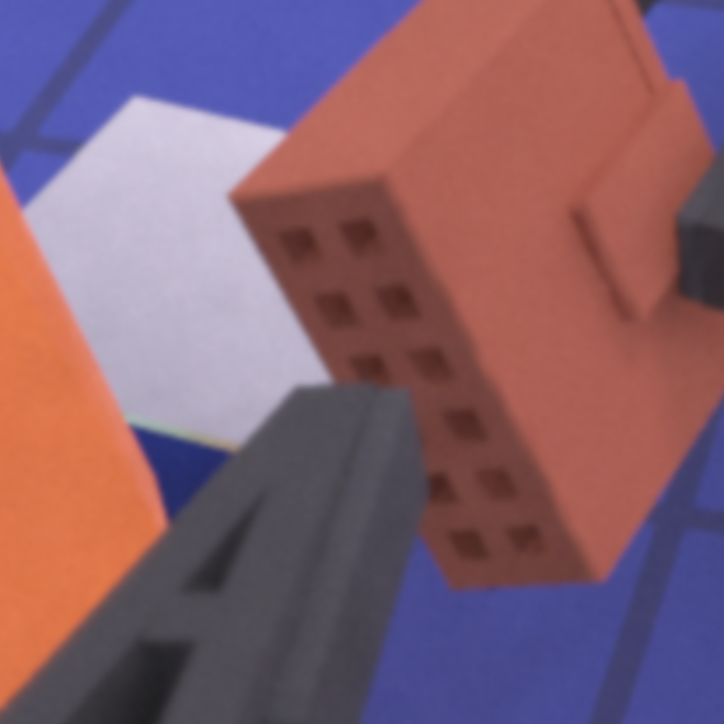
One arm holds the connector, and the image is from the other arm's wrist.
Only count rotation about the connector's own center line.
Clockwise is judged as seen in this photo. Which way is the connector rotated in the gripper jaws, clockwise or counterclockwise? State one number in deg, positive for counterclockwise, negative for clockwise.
22
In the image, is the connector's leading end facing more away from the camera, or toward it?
Toward
